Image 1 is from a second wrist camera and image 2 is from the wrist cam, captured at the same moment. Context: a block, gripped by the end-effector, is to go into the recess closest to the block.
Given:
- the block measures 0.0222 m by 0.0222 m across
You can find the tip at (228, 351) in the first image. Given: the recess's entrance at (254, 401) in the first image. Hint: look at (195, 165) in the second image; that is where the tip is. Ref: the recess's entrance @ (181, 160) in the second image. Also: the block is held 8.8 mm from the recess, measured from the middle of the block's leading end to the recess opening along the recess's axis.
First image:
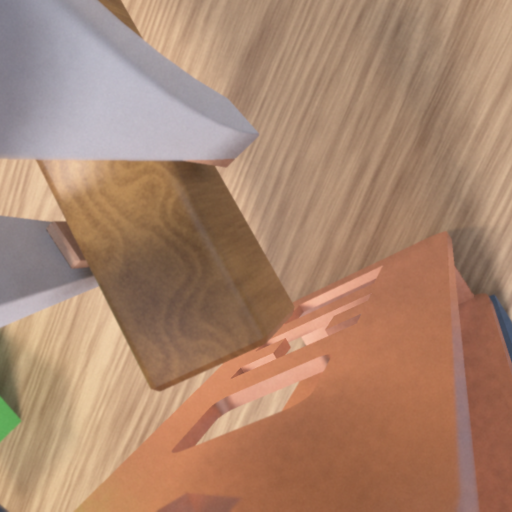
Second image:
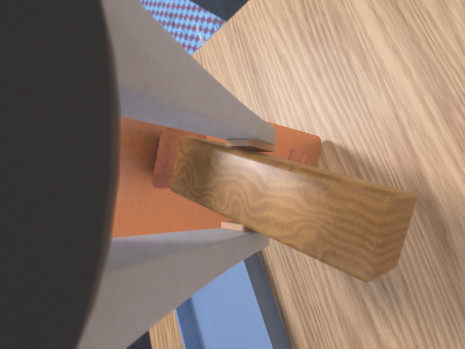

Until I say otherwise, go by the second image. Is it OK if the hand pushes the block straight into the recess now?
Yes. It's lined up and straight, so push it straight in.
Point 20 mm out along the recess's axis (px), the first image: (195, 291)
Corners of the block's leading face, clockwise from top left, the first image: (156, 393), (199, 357), (293, 313), (265, 344)
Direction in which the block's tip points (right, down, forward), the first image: [0.46, 0.87, -0.21]
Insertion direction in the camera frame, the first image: [0.46, 0.86, -0.20]
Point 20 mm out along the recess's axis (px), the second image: (213, 171)
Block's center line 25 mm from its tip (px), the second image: (240, 181)
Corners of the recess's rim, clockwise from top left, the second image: (162, 126), (208, 135), (197, 189), (150, 188)
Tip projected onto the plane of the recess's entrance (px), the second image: (181, 160)
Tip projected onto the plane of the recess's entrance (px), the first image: (254, 400)
